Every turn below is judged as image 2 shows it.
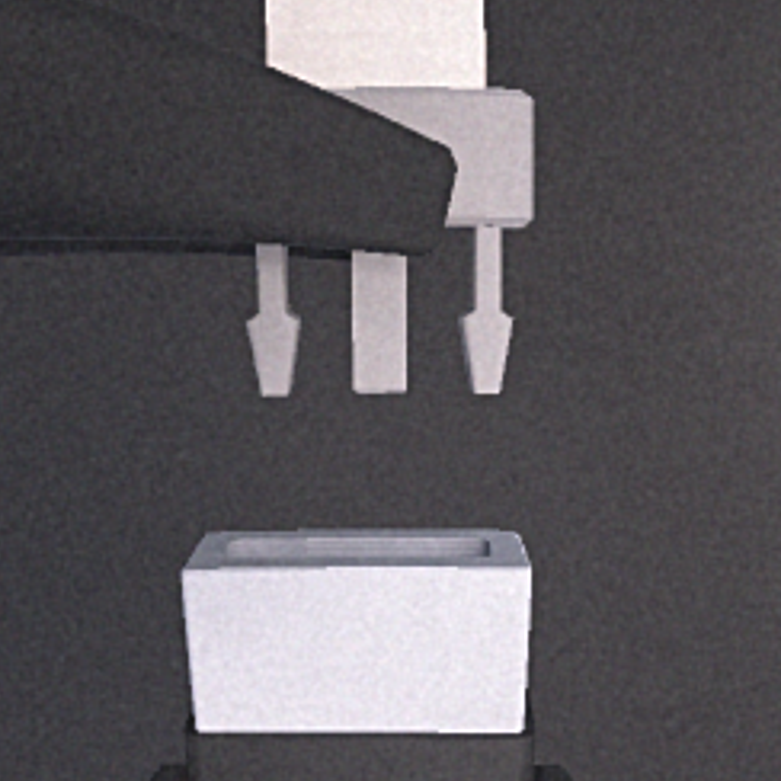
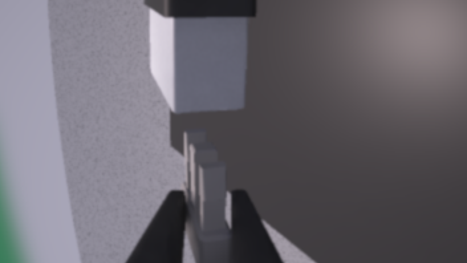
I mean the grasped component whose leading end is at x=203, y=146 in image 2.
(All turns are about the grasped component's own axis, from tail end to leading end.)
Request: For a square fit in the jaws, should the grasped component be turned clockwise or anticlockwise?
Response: clockwise
